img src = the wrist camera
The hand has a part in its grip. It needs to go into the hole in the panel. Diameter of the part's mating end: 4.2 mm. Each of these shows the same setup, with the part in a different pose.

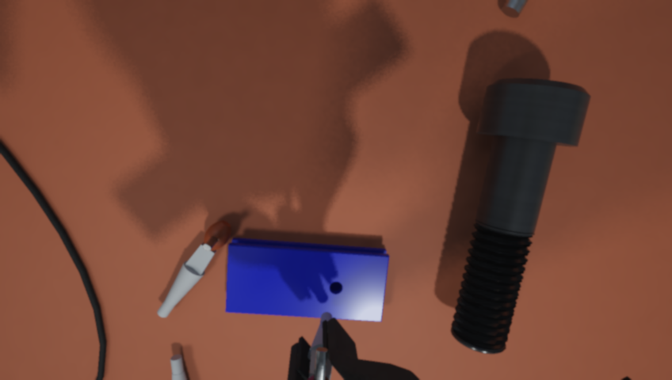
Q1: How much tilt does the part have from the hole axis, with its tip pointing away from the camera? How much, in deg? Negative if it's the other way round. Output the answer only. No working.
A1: -2
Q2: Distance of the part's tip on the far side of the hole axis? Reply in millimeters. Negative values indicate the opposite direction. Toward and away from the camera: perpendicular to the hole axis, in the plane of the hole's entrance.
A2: 7.7
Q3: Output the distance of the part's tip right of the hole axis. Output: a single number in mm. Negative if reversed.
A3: -4.2
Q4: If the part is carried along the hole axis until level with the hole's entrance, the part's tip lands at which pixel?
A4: [326, 308]

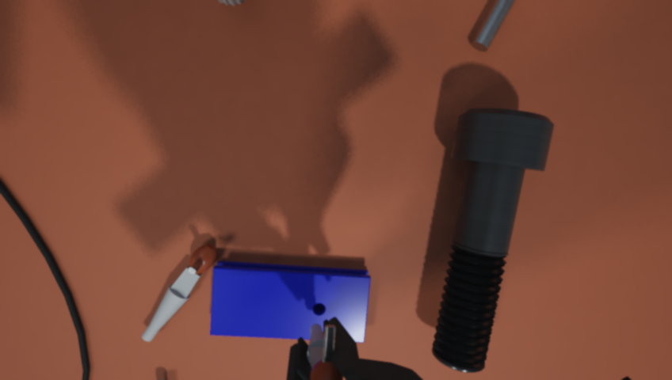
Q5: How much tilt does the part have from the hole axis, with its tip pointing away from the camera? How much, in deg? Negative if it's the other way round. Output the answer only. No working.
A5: 8
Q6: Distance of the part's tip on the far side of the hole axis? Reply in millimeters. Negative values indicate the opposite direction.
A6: 3.6
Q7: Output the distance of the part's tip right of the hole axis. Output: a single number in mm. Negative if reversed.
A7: -1.5
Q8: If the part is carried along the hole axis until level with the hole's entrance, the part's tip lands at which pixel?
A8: [315, 318]

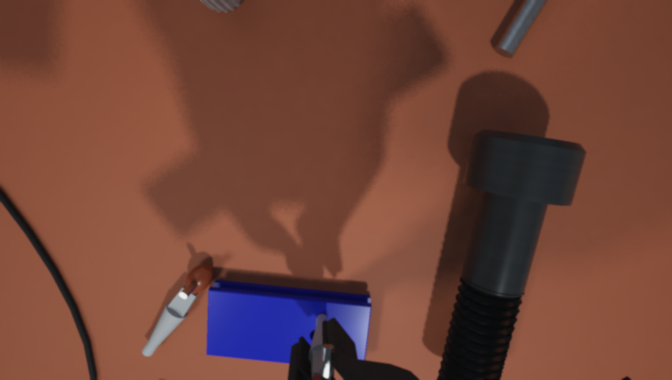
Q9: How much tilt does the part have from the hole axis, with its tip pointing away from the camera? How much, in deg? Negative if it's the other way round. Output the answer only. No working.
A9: 1
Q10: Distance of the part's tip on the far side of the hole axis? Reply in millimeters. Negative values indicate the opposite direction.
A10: -7.0
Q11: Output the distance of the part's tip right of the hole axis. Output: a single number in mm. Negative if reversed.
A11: 1.1
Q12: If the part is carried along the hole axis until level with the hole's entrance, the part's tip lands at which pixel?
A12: [322, 318]
